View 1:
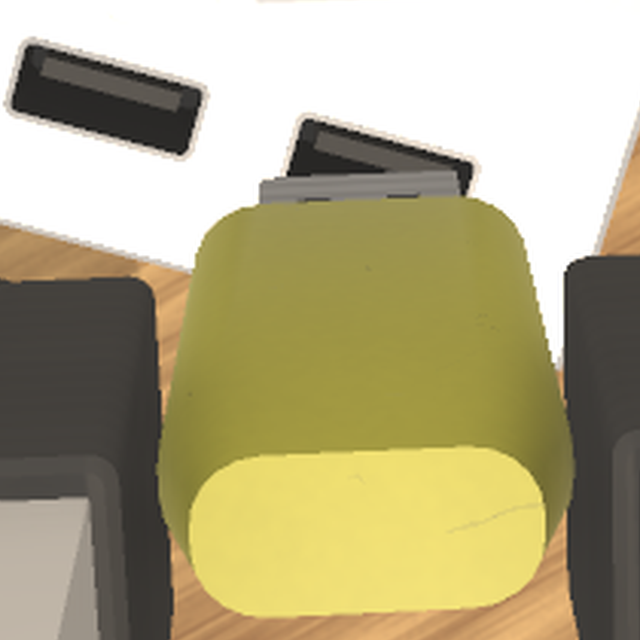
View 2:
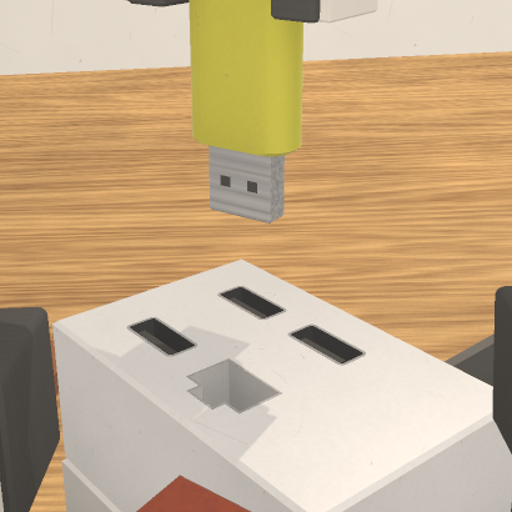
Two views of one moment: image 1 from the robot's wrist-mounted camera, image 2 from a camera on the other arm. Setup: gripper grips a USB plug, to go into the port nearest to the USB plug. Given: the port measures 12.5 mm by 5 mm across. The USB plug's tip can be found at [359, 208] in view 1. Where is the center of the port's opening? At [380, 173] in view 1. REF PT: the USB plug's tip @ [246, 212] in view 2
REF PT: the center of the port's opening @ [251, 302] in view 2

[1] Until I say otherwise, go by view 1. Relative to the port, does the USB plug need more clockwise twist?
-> Yes.

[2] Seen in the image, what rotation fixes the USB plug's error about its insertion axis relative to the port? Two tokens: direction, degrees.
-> clockwise 18.3
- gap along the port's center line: 18.5 mm
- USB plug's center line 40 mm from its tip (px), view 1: [366, 489]
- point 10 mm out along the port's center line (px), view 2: [250, 250]
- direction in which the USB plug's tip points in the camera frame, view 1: [-0.04, -0.21, 0.98]

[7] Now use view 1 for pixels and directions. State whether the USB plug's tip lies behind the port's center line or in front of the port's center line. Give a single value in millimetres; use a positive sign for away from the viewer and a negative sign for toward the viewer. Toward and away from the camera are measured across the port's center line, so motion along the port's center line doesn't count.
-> -3.6

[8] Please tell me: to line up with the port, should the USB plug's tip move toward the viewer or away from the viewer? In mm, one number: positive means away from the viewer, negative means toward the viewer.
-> 3.6
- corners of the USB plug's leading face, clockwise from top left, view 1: [259, 176], [456, 168], [458, 239], [263, 247]
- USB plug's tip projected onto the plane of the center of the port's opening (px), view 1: [354, 125]
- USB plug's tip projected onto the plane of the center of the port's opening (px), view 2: [248, 312]
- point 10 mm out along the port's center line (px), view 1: [384, 218]
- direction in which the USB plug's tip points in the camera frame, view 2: [-0.02, 0.94, 0.34]

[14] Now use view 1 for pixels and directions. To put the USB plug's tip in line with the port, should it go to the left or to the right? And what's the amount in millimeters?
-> right, 1.5 mm

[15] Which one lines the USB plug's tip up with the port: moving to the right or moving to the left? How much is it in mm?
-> right, 1.5 mm

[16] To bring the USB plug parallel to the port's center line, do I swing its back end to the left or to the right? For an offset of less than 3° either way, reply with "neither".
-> neither

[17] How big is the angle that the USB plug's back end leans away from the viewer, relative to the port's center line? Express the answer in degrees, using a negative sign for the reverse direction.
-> 0.0

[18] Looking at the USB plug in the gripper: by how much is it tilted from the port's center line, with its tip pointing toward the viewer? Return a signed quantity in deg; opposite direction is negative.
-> 0.0
